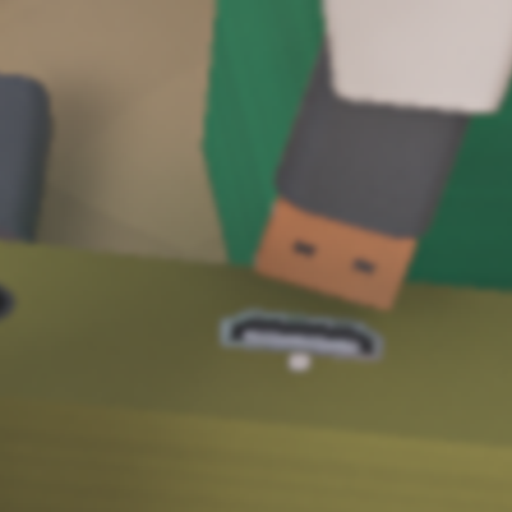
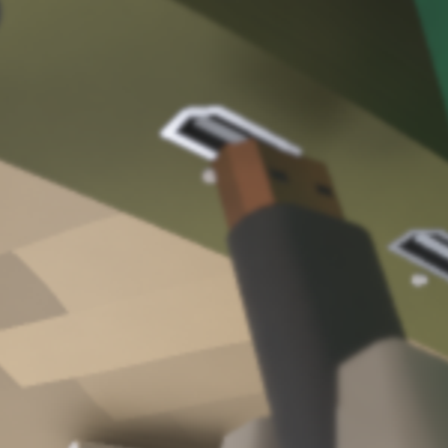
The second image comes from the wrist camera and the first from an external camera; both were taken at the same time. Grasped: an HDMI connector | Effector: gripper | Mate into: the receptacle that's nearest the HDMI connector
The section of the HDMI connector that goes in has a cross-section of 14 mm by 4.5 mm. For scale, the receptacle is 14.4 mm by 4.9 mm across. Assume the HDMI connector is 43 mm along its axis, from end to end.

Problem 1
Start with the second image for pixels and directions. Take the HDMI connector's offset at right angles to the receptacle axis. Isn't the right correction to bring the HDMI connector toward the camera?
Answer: No

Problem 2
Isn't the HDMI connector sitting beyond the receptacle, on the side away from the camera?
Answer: No

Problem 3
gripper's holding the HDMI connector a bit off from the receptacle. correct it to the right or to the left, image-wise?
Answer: to the left

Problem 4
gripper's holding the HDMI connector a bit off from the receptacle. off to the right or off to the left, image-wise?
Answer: to the right

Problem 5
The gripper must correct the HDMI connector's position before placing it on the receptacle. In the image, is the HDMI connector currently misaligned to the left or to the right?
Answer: To the right

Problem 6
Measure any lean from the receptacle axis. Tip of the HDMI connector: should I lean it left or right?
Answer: Right.

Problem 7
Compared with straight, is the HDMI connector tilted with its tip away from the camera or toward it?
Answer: It's tilted with its tip toward the camera.

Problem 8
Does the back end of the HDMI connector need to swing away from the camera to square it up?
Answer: No

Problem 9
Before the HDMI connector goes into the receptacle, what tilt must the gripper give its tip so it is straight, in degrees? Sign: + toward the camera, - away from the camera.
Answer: -7°
